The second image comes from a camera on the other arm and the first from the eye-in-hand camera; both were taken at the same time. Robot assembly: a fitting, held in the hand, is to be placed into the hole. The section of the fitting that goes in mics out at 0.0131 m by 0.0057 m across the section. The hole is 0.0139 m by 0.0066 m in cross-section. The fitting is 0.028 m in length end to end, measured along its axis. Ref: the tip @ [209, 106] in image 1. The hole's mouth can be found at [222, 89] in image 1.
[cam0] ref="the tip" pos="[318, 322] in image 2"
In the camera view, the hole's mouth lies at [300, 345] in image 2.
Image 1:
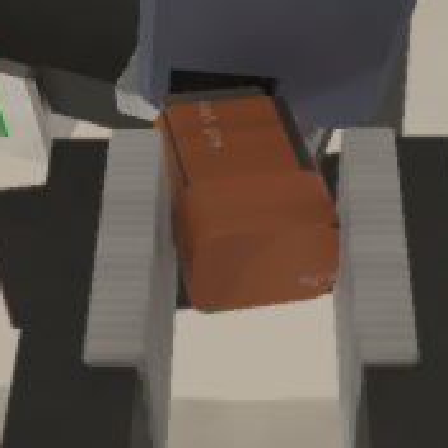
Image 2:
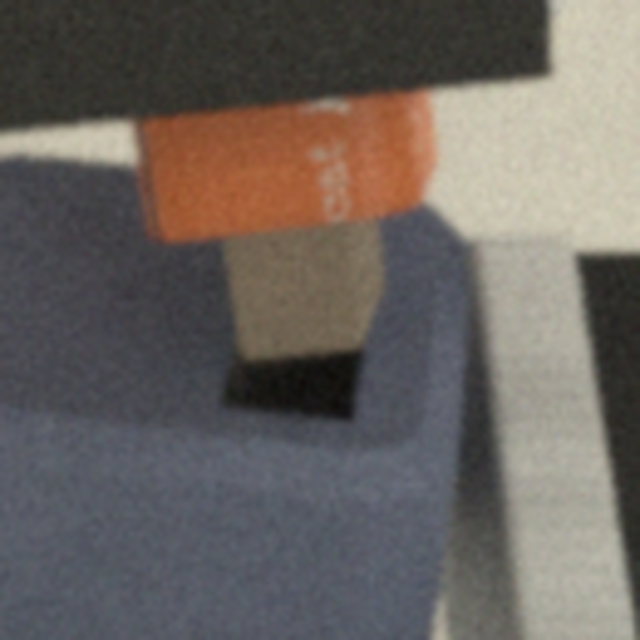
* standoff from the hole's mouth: 2.4 mm
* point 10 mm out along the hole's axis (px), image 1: [219, 153]
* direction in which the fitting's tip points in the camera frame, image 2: [0.15, 0.96, 0.22]
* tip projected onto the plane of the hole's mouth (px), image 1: [210, 92]
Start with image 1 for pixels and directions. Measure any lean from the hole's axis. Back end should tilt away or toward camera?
away
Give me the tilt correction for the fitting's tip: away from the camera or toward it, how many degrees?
Toward the camera, 13°
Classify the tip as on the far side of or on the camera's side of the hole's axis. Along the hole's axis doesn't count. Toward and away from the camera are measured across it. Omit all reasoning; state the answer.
far side
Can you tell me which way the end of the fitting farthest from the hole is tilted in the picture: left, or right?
Right
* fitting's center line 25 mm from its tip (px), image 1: [260, 247]
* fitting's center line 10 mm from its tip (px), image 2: [289, 125]
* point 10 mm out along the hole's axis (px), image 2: [314, 168]
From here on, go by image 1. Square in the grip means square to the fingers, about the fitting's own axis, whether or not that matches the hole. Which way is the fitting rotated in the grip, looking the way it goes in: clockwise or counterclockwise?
clockwise
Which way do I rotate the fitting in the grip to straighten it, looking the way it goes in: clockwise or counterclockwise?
counterclockwise
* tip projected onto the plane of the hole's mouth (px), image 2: [314, 362]
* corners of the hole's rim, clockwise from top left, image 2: [252, 276], [374, 289], [353, 423], [217, 407]
